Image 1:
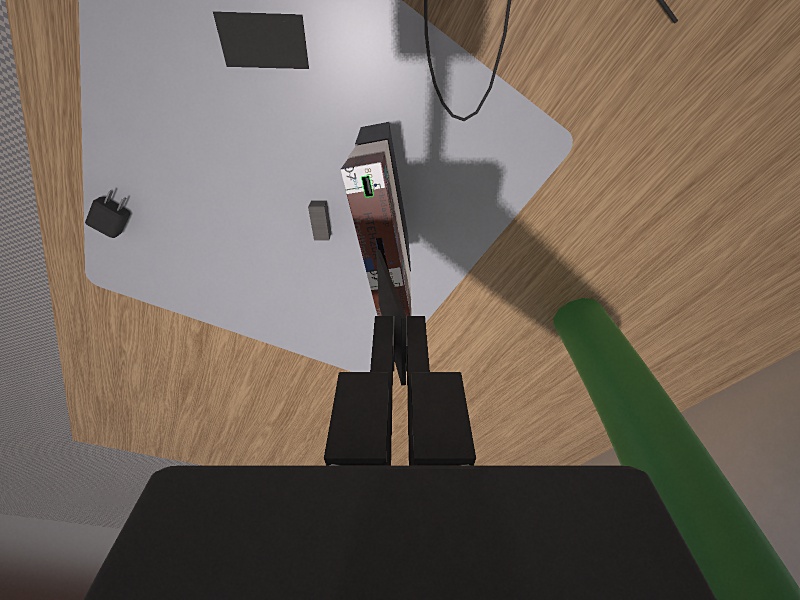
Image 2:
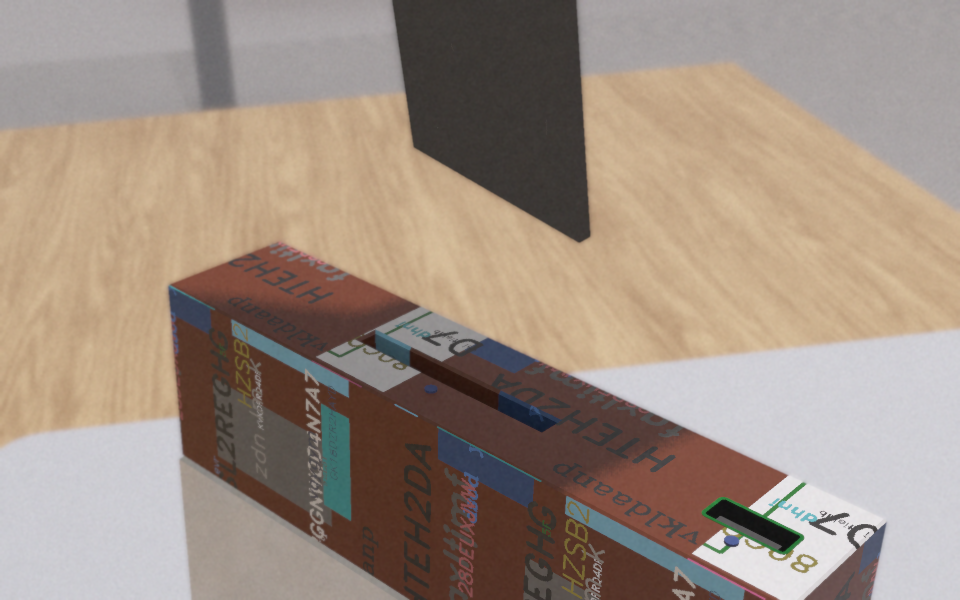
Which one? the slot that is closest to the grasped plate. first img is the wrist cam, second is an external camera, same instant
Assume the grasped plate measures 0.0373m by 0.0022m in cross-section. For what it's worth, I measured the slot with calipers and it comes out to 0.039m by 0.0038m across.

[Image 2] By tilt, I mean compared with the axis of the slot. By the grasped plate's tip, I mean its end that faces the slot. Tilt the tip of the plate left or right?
Left
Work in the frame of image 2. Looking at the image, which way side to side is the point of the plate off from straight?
Right
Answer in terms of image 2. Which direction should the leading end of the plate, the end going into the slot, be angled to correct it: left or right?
left
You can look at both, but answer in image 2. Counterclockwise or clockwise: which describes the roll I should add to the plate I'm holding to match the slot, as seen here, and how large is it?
Counterclockwise, 10°.
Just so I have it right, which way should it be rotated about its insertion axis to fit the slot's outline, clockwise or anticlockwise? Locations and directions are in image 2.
Anticlockwise
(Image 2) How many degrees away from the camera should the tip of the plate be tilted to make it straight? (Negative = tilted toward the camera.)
-9°
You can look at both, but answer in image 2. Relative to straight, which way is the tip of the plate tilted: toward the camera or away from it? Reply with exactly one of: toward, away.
away
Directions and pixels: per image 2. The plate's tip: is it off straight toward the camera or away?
Away, by 9°.
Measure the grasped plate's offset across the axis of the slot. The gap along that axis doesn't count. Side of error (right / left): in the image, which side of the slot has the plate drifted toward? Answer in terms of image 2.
Right
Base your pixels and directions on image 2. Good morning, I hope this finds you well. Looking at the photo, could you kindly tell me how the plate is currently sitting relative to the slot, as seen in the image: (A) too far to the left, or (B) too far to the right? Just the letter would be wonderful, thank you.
B
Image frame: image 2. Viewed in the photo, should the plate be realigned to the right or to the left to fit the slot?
Left
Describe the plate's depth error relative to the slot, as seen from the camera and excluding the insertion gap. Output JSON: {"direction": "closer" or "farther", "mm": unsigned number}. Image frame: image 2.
{"direction": "closer", "mm": 4.7}
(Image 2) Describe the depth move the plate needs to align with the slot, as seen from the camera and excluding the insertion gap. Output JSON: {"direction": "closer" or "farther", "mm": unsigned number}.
{"direction": "farther", "mm": 4.7}
